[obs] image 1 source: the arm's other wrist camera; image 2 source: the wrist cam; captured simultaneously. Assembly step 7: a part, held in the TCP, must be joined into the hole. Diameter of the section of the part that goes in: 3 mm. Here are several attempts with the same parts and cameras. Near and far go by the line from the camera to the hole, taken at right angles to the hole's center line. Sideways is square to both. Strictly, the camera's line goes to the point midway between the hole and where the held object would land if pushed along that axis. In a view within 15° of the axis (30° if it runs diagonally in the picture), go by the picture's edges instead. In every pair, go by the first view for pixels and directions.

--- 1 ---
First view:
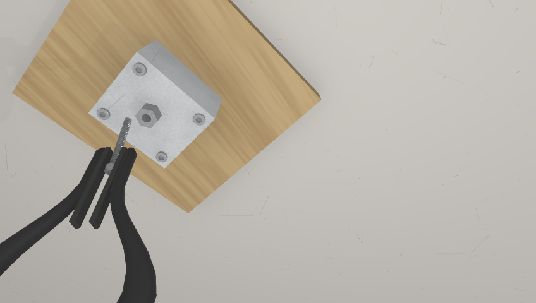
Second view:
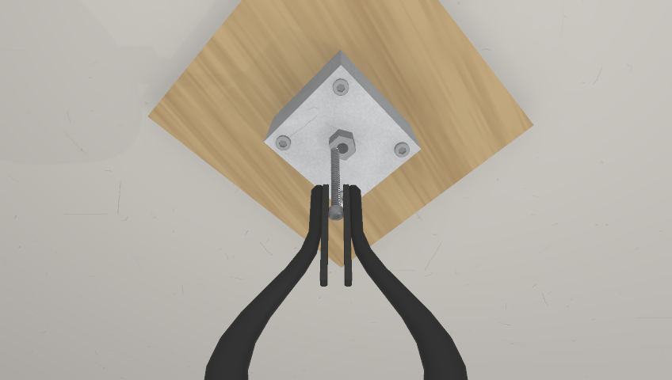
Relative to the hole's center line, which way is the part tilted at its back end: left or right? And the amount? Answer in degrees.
17° right

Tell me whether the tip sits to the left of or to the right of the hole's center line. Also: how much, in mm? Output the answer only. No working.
5 mm left

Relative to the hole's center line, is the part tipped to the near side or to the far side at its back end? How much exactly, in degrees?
17° to the far side

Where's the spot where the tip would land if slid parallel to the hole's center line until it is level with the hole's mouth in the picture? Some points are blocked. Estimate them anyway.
(138, 108)

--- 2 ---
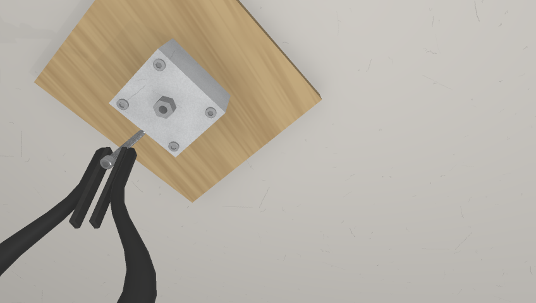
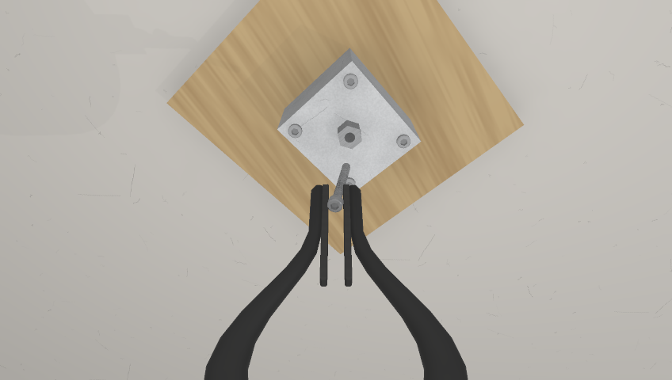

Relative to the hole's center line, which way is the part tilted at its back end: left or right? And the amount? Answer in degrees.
9° left

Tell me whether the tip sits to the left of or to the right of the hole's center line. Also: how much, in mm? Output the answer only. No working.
2 mm left

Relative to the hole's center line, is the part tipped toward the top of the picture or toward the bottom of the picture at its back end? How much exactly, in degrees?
0°

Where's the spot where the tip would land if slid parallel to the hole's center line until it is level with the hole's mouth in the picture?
(159, 110)

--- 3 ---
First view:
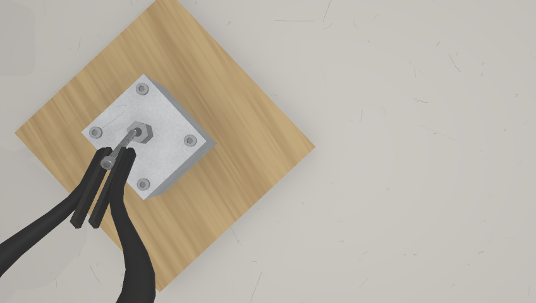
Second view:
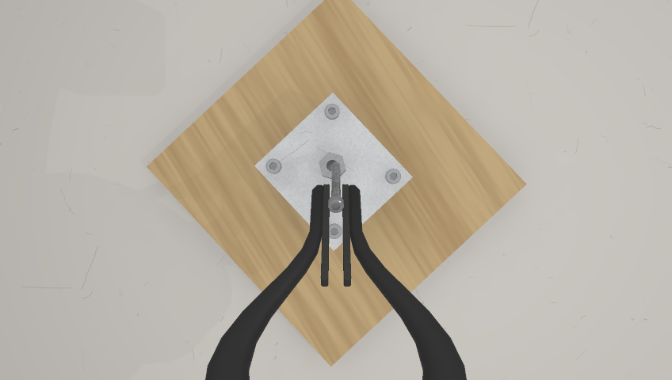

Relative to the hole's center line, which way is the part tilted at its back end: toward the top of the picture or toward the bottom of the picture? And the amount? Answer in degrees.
31° down

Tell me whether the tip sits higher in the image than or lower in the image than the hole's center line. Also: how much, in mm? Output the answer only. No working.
0 mm

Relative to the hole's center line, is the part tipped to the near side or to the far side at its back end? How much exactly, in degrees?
7° to the near side

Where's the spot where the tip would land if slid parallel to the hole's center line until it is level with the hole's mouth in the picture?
(140, 133)

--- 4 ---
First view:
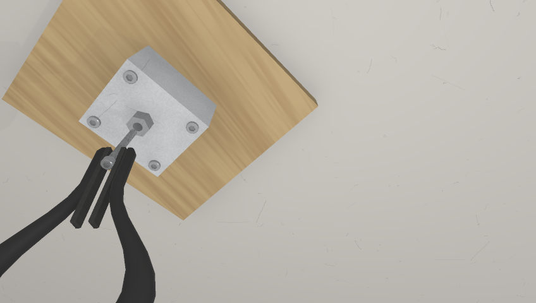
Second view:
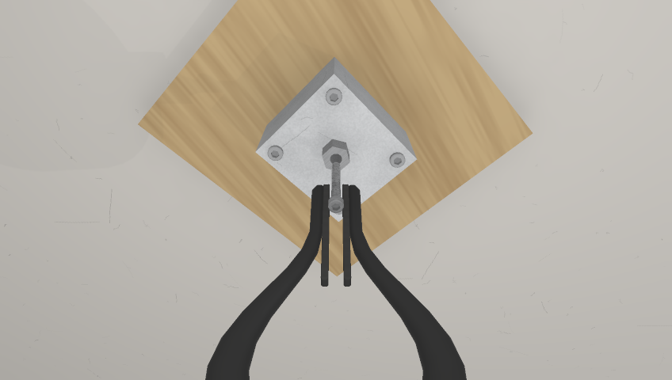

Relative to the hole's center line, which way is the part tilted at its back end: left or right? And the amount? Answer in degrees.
0°

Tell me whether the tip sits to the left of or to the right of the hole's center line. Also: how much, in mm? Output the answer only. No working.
0 mm

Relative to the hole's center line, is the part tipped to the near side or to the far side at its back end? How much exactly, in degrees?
0°

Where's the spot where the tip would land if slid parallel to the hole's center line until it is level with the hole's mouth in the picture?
(137, 126)
